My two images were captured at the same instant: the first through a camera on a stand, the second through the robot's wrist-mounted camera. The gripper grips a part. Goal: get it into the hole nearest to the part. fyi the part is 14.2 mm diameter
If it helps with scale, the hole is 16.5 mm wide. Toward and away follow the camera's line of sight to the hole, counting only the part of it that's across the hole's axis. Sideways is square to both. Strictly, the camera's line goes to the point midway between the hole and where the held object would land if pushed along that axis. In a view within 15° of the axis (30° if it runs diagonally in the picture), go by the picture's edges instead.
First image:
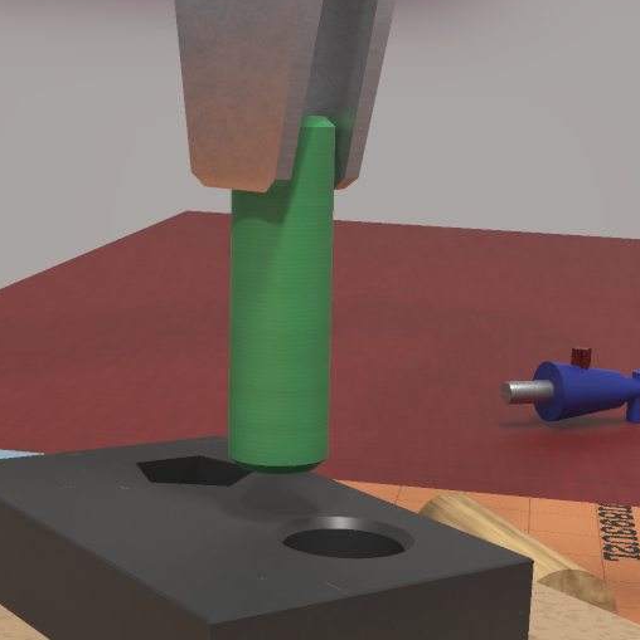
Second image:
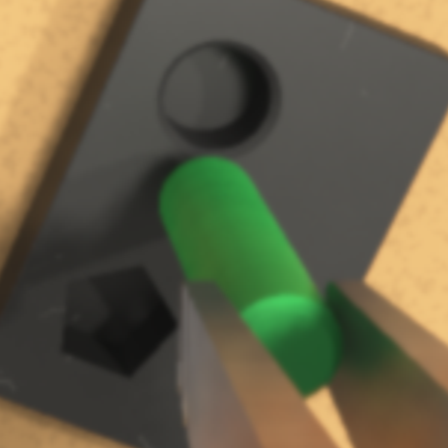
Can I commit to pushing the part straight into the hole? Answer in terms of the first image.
Not yet. Tilt the part's tail end 2° right, pivoting on its tip. Shift the part 9.7 mm right and 9.2 mm towards the camera. Then slide it straight in.
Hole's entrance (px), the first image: (344, 536)
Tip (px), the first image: (278, 464)
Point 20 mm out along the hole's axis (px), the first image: (352, 392)
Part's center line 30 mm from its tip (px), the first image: (281, 253)
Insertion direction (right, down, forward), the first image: [-0.06, 0.99, 0.11]
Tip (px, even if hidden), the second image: (205, 198)
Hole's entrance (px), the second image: (219, 100)
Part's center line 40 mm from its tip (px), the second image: (268, 320)
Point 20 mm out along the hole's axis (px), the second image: (246, 140)
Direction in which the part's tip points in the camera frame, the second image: [-0.01, -0.23, 0.97]
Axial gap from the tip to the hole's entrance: 7.2 mm
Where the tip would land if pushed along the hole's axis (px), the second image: (197, 182)
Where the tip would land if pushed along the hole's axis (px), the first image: (275, 514)
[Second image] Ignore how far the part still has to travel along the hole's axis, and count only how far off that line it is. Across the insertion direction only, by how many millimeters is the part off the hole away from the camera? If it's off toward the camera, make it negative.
+9.6 mm
